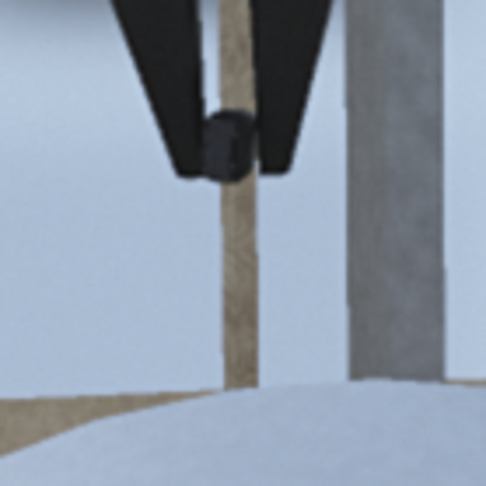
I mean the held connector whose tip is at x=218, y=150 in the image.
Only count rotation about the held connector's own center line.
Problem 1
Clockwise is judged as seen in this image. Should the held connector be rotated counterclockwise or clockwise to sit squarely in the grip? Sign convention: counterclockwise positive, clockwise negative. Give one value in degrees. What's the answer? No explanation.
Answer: +7.9
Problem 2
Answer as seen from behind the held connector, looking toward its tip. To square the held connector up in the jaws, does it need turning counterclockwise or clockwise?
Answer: clockwise
